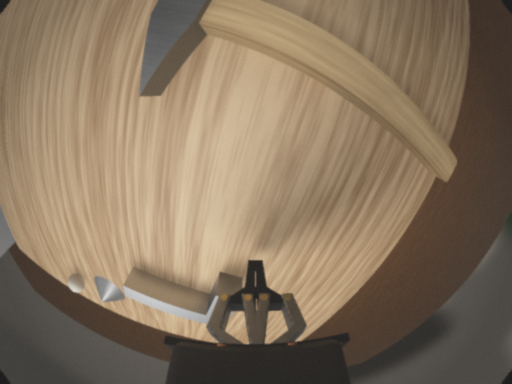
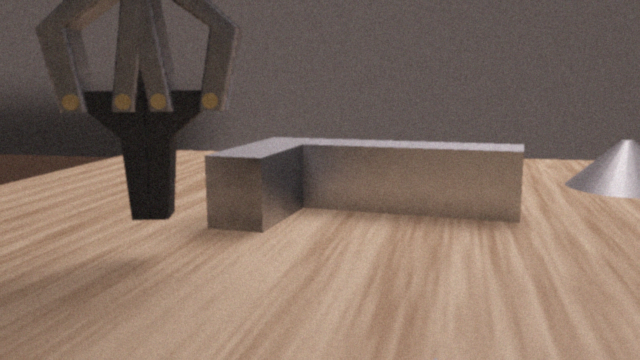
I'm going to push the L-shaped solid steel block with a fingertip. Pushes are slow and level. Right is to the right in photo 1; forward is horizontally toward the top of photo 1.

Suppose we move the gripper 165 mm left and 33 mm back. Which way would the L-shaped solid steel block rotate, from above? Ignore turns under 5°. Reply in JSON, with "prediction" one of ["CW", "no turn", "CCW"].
{"prediction": "no turn"}

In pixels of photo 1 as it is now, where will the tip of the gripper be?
(107, 271)
